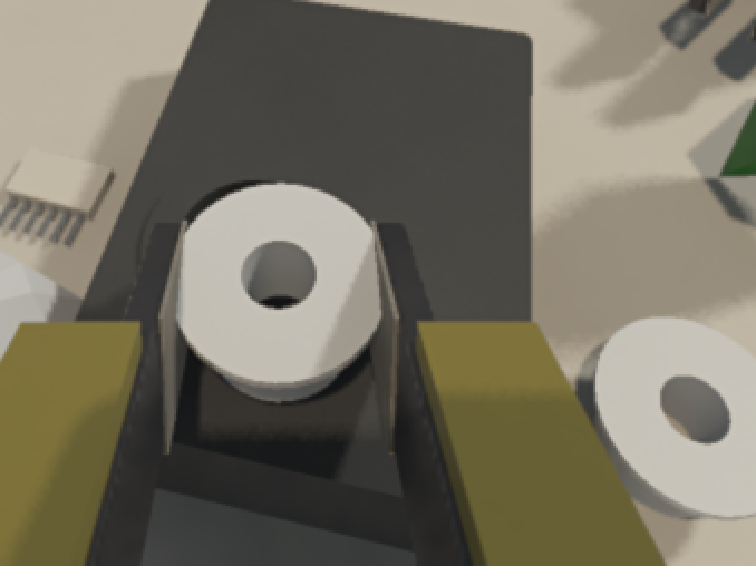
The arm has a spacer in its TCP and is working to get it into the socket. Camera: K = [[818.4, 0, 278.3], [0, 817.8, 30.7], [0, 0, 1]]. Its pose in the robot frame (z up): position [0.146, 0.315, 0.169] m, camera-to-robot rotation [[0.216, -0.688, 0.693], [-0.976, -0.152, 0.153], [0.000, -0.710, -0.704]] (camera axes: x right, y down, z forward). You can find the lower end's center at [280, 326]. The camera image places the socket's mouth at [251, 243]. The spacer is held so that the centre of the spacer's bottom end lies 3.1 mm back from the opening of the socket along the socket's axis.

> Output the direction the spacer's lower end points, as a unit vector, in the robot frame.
[-0.01, -0.02, -1.00]

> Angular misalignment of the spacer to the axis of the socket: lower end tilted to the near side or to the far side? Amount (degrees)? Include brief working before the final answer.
If it were straight, the spacer would be seen about 25° from end-on
It's seen about 26° from end-on
Its rear end leans 26 - 25 = 1° to the far side, so its lower end points to the near side
Answer: 1 deg to the near side

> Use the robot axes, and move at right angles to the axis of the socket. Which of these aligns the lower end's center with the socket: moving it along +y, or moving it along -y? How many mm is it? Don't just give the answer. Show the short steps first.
Move right ≈ -4.9 mm, along [0.25, -0.97, 0.00]
Move to the far side ≈ 18.4 mm, along [0.97, 0.25, 0.00]
y: -4.9 × -0.97 + 18.4 × 0.25 = 9.4 mm
Answer: 9.4 mm +y

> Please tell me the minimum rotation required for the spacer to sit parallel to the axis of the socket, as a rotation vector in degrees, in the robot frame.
[1, -1, 0]

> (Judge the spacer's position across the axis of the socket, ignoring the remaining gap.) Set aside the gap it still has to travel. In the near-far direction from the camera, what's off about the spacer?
It's too near the camera.

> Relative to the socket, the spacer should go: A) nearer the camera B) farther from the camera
B

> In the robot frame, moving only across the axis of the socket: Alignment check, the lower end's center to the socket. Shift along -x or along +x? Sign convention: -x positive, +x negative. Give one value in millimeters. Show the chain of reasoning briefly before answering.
Move right ≈ -4.9 mm, along [0.25, -0.97, 0.00]
Move to the far side ≈ 18.4 mm, along [0.97, 0.25, 0.00]
x: -4.9 × 0.25 + 18.4 × 0.97 = 16.6 mm
Answer: -16.6

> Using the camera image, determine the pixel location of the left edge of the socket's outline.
[176, 245]

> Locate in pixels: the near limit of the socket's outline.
[252, 314]

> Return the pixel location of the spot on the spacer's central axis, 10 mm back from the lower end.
[279, 298]

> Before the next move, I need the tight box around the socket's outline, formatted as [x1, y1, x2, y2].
[176, 180, 326, 314]

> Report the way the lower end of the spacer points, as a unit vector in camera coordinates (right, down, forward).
[0.02, 0.72, 0.69]

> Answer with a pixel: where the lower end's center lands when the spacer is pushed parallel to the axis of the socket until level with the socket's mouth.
[280, 335]

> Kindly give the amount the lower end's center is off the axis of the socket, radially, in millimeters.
19.0
